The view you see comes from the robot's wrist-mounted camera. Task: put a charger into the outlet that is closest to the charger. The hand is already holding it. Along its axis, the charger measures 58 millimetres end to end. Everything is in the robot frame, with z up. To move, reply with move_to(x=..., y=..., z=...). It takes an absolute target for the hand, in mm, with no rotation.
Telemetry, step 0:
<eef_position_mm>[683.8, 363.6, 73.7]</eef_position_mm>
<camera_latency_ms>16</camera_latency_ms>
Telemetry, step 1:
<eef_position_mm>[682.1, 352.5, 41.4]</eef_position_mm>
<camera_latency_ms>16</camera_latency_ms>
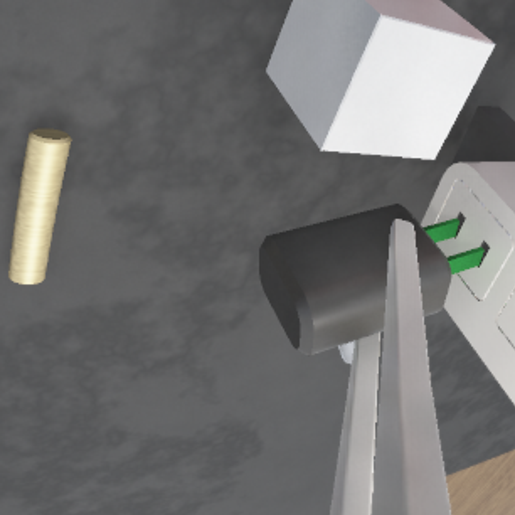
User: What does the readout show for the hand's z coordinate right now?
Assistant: 41.4 mm
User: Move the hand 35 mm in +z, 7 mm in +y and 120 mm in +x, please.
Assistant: move_to(x=802.1, y=359.5, z=76.4)
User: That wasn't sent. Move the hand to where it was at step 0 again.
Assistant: move_to(x=683.8, y=363.6, z=73.7)
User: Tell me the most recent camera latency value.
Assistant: 16 ms
